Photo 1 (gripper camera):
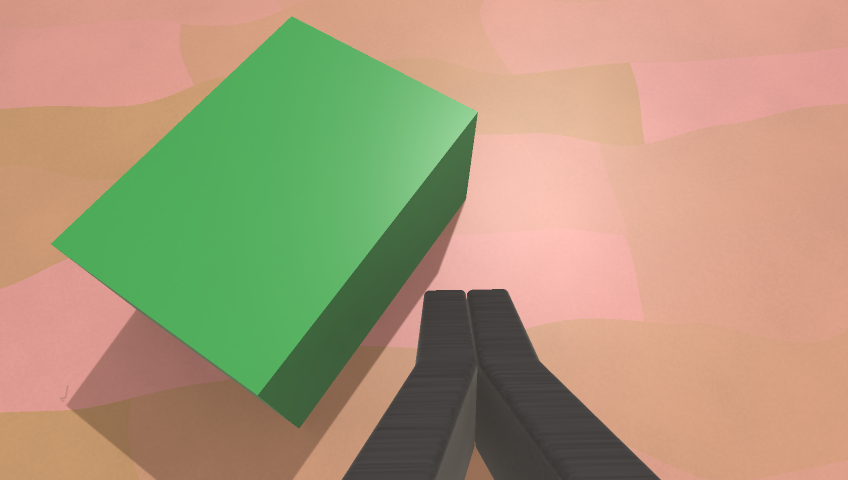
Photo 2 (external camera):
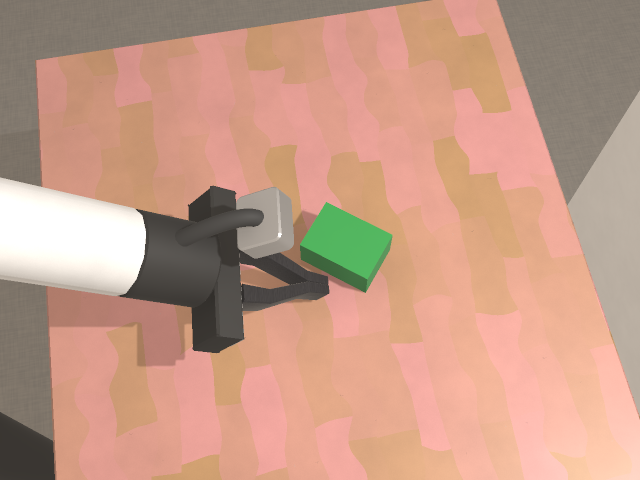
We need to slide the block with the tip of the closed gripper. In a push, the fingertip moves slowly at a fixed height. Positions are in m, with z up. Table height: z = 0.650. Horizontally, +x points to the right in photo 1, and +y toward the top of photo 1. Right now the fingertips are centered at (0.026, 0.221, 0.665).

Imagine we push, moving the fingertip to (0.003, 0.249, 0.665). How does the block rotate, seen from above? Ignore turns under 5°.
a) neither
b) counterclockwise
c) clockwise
b
